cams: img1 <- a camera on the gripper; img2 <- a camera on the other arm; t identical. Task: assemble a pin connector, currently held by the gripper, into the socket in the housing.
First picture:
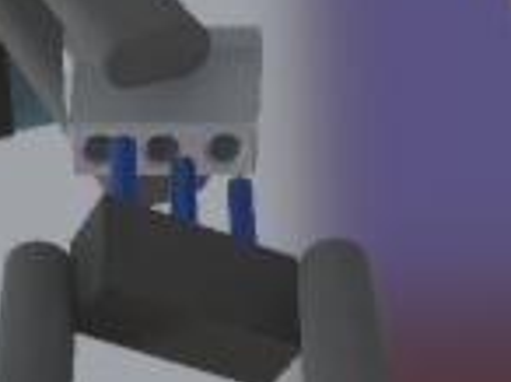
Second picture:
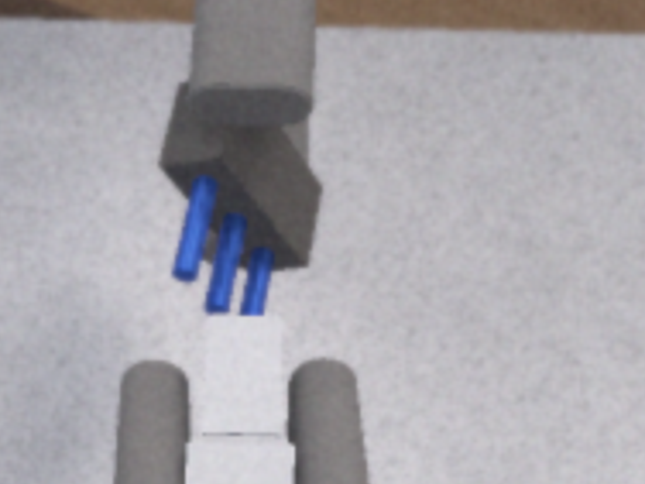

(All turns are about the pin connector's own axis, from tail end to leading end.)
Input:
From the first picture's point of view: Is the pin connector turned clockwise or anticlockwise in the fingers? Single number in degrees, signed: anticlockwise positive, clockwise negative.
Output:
-27
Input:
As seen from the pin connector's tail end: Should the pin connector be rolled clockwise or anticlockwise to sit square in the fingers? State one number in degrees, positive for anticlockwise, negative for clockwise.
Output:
27
